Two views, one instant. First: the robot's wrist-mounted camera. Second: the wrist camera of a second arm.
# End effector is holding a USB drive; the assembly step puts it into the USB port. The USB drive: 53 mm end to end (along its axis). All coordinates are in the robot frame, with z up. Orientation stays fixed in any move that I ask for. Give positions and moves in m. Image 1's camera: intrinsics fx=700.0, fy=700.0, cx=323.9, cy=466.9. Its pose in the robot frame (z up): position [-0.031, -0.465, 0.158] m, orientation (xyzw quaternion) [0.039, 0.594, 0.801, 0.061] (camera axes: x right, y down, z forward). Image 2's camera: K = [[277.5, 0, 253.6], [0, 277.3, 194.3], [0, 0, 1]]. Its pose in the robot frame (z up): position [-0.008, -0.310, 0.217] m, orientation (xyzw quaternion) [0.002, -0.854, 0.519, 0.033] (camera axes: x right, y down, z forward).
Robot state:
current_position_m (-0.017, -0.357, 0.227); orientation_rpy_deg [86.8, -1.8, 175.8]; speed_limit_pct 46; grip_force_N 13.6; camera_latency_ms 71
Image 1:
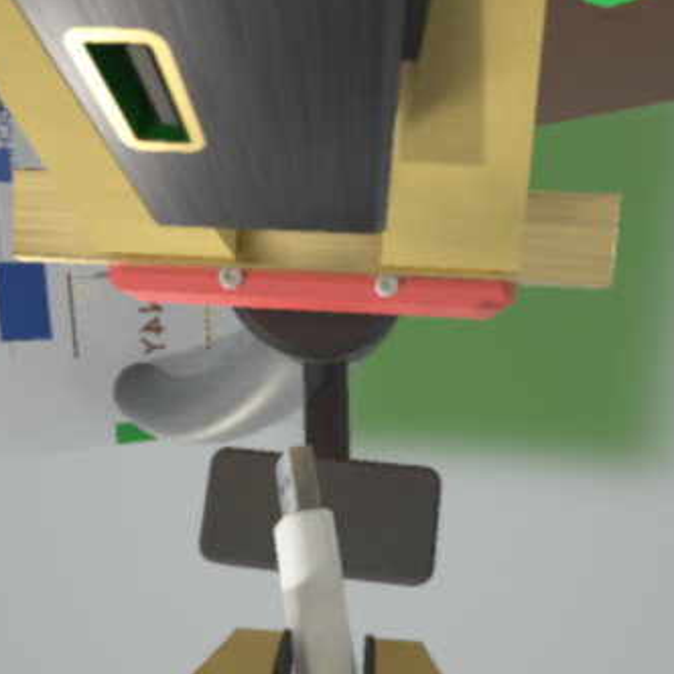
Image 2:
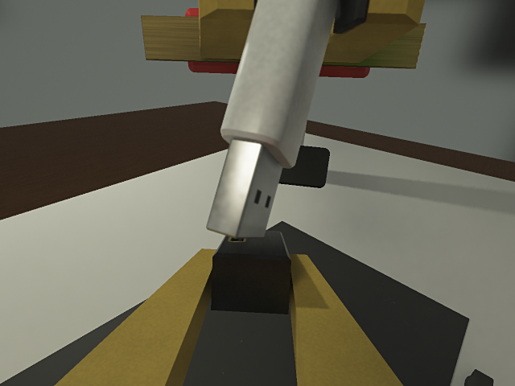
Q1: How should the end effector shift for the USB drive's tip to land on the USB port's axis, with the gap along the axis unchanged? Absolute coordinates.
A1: (-0.017, -0.428, 0.197)

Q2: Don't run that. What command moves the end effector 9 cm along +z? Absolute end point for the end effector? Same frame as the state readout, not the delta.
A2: (-0.017, -0.357, 0.317)
